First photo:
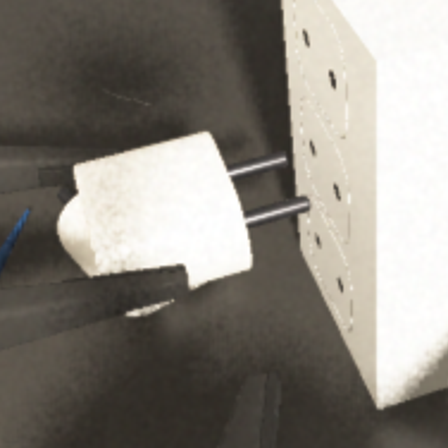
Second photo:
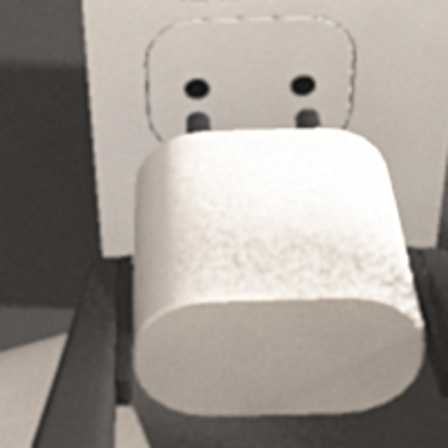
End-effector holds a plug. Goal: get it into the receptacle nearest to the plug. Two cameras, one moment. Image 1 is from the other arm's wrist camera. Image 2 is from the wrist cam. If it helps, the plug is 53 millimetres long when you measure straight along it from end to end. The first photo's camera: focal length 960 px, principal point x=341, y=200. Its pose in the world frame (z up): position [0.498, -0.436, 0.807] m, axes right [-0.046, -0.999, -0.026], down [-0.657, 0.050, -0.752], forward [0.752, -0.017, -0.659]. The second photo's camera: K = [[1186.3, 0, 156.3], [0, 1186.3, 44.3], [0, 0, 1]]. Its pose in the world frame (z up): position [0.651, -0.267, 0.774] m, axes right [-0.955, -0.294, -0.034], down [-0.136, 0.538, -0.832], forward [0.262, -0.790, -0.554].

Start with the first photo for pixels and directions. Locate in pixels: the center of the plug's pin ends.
x=297, y=179
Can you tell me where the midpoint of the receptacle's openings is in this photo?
x=324, y=169
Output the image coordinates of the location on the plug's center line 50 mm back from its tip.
x=104, y=232
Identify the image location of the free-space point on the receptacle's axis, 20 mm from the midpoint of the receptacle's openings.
x=250, y=188
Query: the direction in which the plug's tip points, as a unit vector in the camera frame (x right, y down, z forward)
[0.94, -0.26, 0.22]
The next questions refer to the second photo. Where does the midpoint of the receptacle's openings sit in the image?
x=249, y=87
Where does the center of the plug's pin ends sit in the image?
x=252, y=117
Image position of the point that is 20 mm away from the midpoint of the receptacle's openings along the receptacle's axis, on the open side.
x=258, y=158
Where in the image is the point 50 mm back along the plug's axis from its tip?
x=276, y=341
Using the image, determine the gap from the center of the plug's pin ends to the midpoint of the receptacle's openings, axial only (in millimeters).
7.4 mm
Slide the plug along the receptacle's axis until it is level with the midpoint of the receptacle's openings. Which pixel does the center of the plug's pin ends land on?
x=249, y=92
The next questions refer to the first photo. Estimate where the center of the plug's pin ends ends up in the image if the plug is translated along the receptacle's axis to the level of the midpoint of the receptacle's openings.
x=324, y=172
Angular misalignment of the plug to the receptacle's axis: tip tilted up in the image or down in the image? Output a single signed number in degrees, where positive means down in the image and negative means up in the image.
-1
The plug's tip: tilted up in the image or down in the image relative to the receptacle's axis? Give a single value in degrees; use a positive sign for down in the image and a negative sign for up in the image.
-1
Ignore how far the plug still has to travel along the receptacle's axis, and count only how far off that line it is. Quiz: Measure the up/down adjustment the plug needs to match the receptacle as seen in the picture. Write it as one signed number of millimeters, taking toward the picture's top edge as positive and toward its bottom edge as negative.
+0.8 mm
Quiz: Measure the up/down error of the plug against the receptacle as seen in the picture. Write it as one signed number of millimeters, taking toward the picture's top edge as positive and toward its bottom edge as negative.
-0.8 mm
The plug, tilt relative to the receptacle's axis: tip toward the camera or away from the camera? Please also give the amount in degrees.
toward, 1°
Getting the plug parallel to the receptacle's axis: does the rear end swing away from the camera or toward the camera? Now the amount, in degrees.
toward, 1°
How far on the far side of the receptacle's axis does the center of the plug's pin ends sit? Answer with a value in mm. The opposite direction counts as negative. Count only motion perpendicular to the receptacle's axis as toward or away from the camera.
+0.9
